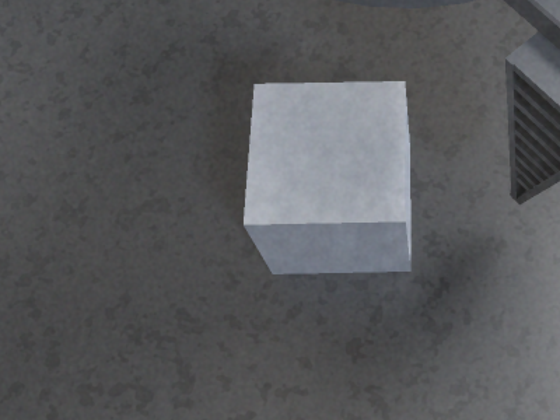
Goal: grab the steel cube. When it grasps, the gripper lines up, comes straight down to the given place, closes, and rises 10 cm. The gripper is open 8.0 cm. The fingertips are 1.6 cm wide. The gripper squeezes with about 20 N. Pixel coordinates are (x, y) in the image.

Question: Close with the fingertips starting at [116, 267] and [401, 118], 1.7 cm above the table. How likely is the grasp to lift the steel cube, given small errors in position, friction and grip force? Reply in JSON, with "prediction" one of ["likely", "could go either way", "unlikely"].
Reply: {"prediction": "could go either way"}
